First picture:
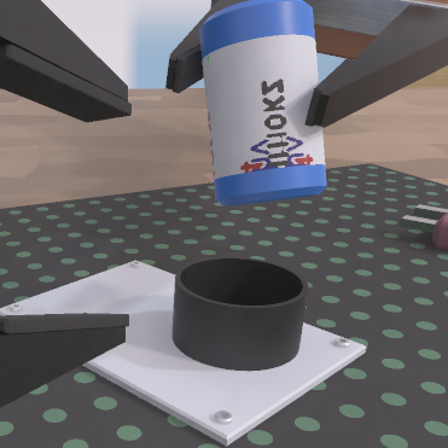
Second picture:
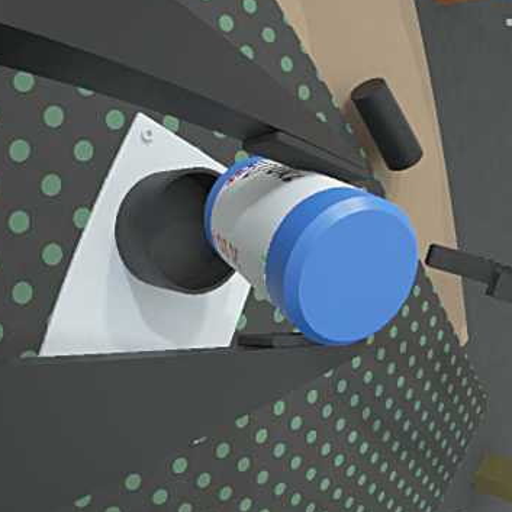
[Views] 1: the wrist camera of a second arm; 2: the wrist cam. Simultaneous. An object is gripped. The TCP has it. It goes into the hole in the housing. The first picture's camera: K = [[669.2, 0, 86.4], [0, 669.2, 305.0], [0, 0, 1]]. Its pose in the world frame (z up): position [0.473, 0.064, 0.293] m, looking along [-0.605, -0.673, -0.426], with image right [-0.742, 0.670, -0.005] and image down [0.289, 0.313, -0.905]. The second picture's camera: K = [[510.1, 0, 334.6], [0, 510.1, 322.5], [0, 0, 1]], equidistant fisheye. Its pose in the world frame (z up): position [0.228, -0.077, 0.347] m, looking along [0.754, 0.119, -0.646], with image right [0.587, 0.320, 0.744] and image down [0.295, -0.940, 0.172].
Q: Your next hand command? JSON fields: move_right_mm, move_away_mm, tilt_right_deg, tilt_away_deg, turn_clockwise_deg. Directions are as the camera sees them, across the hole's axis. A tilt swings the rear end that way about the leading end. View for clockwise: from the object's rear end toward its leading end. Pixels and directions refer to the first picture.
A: {"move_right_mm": -6.2, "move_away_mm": 1.9, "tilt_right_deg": 11, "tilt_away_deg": -17, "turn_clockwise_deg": 0}
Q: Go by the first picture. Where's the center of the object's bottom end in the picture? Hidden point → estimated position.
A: [270, 200]
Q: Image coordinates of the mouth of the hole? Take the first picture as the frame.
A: [240, 280]
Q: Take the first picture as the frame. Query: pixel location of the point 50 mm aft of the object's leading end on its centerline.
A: [254, 21]
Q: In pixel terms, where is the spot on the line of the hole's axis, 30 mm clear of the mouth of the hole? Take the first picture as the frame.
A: [250, 184]
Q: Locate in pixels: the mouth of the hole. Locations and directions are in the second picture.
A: [199, 231]
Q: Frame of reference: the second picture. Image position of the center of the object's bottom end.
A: [256, 211]
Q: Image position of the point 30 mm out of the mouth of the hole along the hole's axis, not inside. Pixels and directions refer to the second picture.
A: [261, 235]
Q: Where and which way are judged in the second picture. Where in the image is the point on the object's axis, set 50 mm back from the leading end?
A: [356, 274]
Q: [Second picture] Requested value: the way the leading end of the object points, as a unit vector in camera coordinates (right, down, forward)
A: [-0.51, -0.42, 0.75]
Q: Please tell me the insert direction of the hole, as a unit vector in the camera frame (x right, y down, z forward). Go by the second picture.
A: [-0.74, -0.17, 0.65]
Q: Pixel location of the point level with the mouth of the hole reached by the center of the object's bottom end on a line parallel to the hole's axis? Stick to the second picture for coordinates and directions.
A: [202, 210]
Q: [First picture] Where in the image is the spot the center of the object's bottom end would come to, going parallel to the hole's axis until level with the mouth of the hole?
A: [260, 284]
